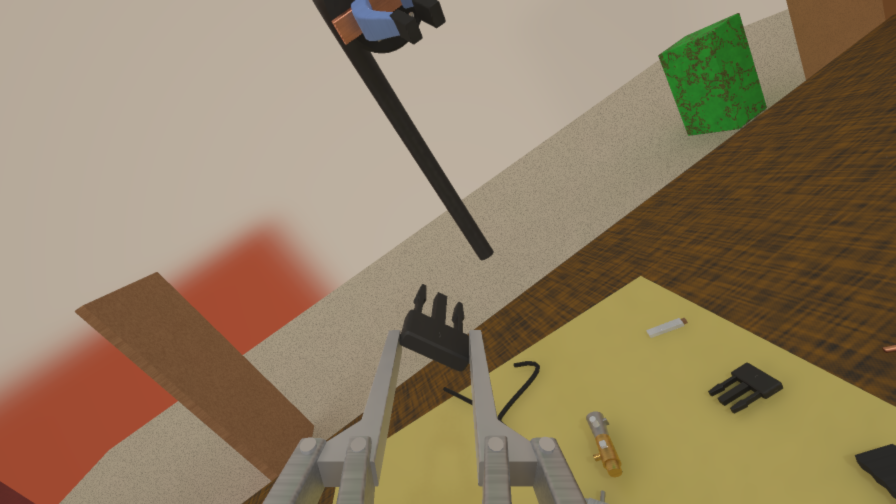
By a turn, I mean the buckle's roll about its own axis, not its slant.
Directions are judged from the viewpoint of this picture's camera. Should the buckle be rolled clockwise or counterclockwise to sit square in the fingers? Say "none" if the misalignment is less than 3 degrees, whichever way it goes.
Counterclockwise
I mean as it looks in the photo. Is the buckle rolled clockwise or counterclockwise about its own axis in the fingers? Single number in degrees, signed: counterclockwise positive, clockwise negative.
-29
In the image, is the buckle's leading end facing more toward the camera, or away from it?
Away
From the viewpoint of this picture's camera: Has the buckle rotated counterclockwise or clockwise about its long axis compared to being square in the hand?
Clockwise
